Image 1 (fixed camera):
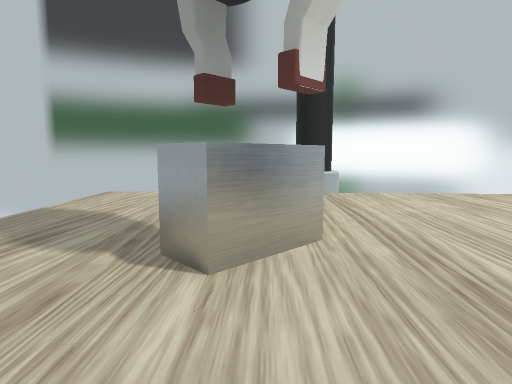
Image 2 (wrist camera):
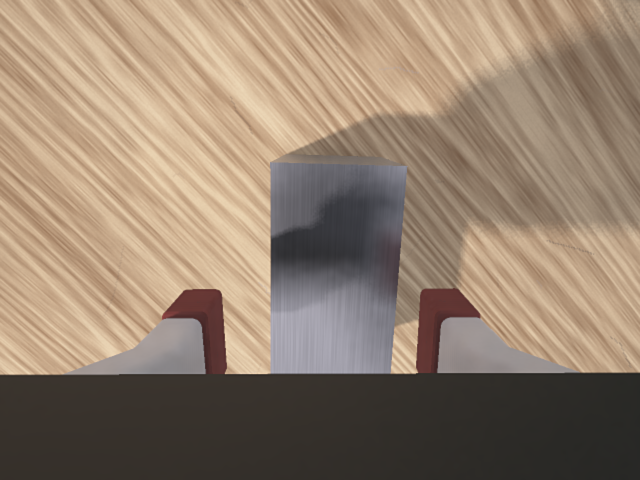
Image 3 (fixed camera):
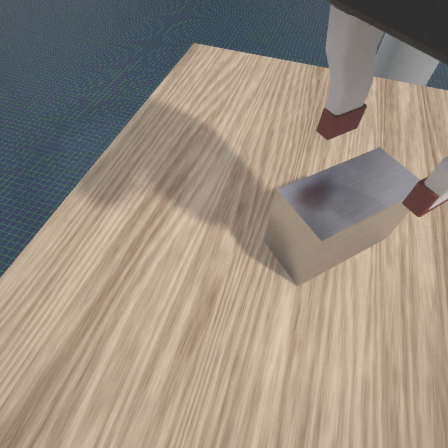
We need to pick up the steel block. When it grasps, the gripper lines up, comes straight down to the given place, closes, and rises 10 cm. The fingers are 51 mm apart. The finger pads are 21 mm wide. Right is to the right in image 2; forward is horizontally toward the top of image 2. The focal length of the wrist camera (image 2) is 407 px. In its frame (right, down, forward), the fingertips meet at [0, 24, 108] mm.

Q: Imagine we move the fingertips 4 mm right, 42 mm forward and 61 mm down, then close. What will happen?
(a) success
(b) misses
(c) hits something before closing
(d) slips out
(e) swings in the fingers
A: e
